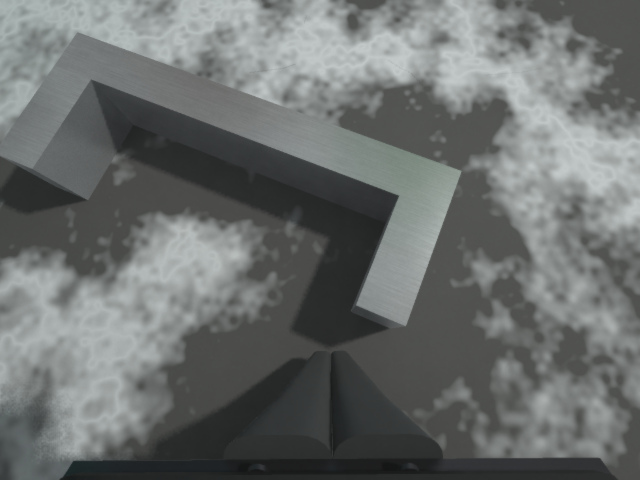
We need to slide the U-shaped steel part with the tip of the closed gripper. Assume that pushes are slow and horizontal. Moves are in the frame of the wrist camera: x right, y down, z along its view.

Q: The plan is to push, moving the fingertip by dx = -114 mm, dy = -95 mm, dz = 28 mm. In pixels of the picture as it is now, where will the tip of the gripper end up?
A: (65, 123)

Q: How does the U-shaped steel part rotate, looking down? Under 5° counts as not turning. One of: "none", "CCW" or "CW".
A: CW
